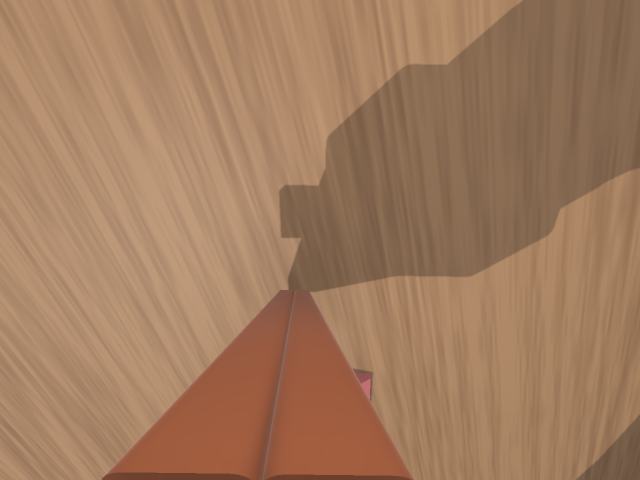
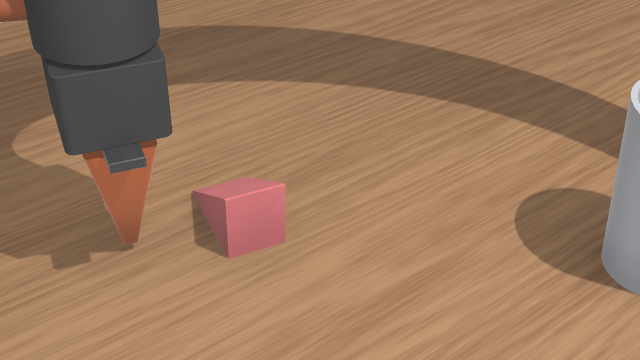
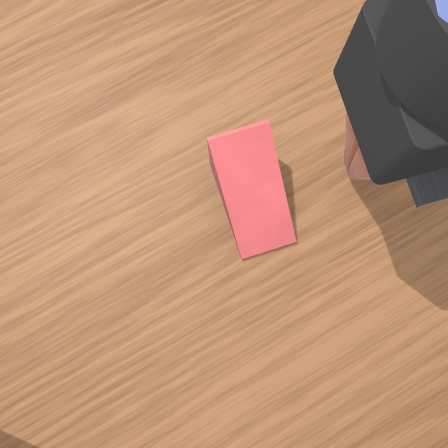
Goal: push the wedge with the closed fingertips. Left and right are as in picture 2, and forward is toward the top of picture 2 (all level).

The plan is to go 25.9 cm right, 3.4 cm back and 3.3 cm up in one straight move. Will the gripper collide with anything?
Yes.
